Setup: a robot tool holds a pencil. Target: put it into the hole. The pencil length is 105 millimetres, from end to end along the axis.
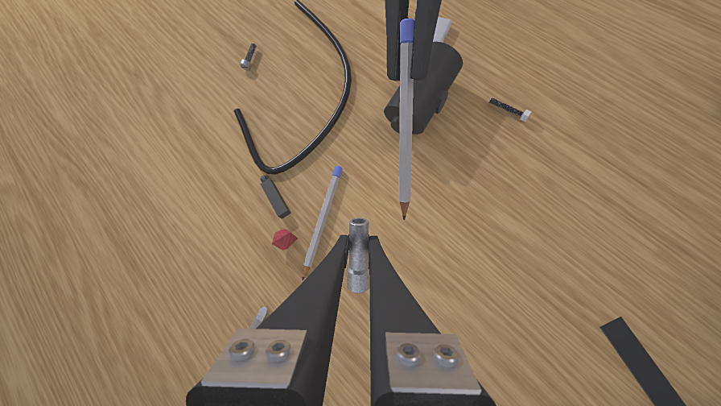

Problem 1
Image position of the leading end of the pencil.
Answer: (404, 219)

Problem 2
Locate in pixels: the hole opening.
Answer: (358, 221)

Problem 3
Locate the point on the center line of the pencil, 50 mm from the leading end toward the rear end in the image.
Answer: (405, 135)

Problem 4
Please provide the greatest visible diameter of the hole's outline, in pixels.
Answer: 13 px

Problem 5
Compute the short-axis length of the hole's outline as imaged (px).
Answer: 5 px

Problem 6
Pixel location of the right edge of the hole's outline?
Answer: (365, 221)

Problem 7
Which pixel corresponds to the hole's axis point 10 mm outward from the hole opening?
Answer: (359, 205)

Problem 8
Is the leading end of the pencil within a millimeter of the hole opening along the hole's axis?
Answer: Yes

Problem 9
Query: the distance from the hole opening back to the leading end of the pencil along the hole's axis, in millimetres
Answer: 0 mm

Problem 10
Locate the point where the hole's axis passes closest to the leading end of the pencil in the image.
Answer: (358, 220)

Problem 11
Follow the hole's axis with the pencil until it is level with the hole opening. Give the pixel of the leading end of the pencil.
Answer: (404, 220)

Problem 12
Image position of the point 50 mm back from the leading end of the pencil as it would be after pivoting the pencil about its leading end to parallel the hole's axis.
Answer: (409, 134)

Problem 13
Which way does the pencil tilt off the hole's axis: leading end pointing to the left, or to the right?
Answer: Right

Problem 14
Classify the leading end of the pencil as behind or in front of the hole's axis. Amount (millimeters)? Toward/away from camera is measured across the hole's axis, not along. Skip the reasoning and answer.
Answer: Behind, 5 mm

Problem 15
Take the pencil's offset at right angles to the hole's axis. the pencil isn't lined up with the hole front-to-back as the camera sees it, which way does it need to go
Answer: forward, toward the camera
